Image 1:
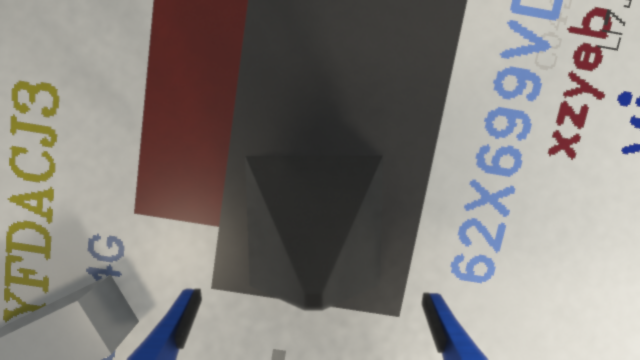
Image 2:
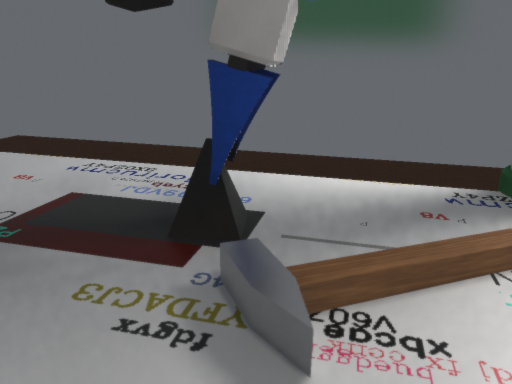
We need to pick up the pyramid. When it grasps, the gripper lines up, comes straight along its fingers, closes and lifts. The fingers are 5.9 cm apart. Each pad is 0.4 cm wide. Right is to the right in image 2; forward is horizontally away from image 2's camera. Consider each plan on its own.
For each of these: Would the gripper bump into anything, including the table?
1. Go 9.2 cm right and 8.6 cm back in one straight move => No.
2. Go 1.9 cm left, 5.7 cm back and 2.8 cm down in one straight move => Yes.
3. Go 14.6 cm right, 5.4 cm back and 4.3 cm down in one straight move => Yes.
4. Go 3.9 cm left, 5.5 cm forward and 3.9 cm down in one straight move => Yes.
